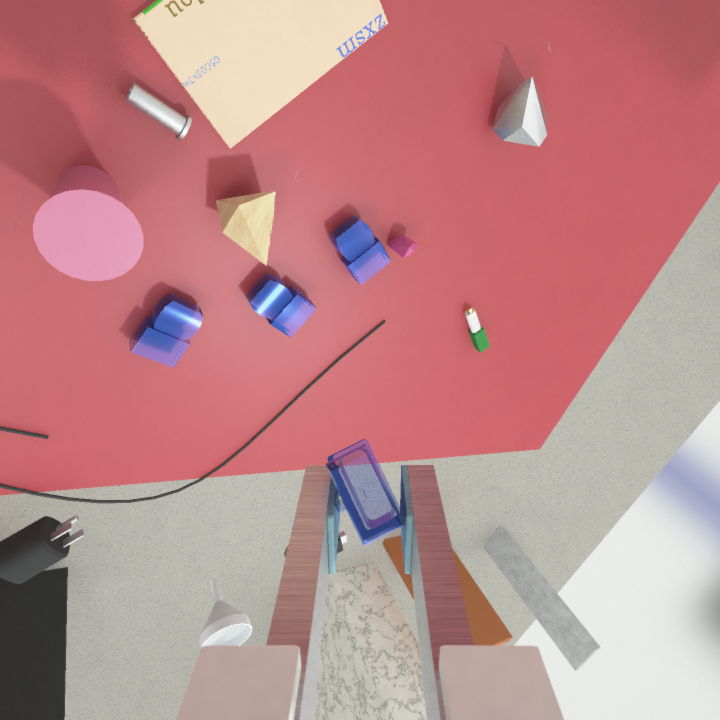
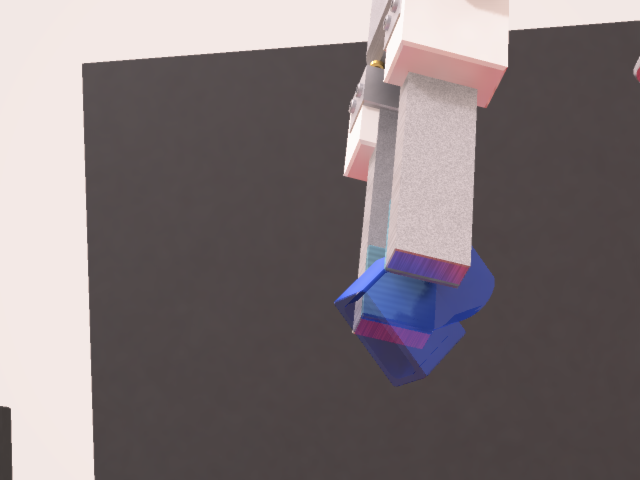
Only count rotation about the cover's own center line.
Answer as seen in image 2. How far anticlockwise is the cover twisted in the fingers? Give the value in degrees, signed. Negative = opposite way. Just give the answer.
-26
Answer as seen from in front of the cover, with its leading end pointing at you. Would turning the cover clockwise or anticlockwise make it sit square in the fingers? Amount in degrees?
anticlockwise, 26 degrees
